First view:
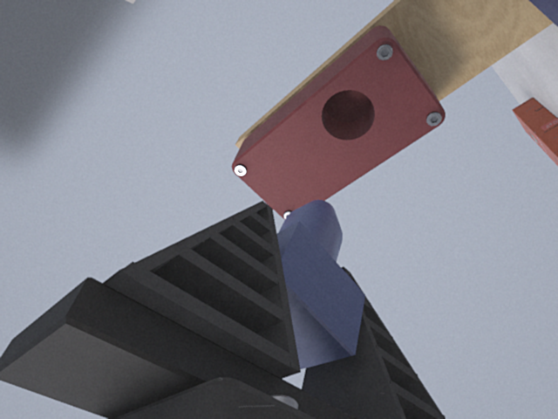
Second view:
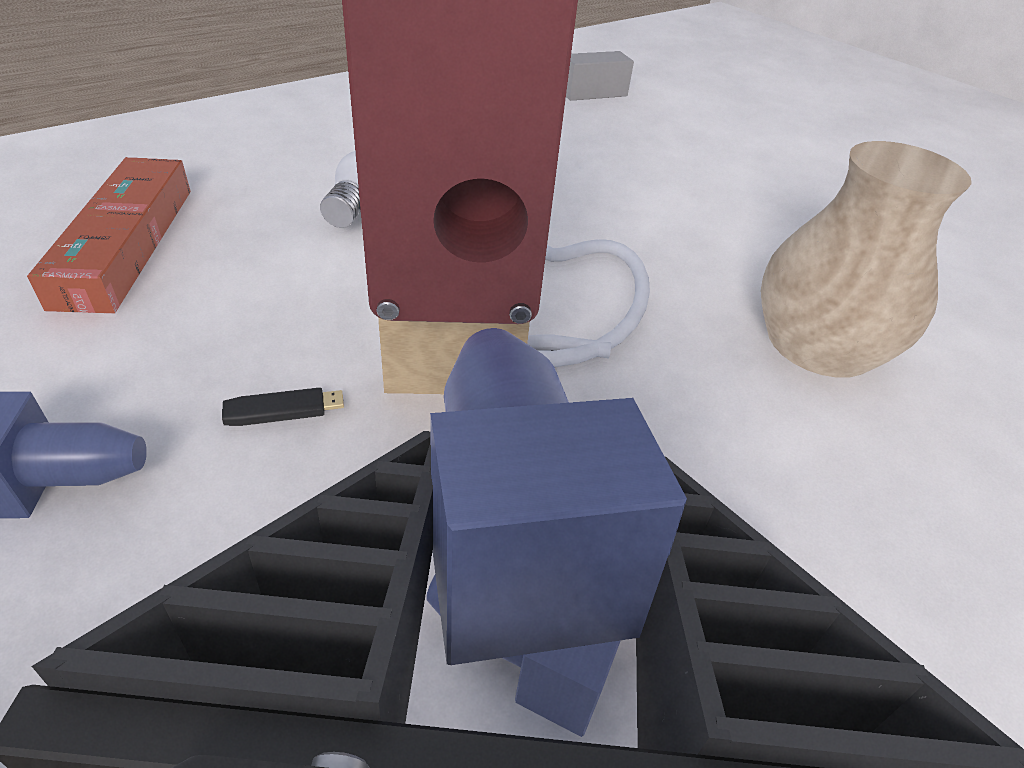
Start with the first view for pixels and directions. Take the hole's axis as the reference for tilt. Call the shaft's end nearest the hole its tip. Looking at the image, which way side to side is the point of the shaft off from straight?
Right
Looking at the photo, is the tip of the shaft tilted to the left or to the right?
To the right.
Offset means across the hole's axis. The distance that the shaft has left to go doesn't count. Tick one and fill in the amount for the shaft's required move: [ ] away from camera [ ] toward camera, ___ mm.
Toward camera, 8 mm
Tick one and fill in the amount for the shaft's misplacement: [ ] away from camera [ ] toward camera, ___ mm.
Away from camera, 8 mm
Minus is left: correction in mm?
9 mm
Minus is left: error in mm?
-9 mm
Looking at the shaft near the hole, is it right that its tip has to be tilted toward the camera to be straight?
Yes
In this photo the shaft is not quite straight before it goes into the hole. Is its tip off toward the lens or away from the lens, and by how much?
Away from the lens, 2°
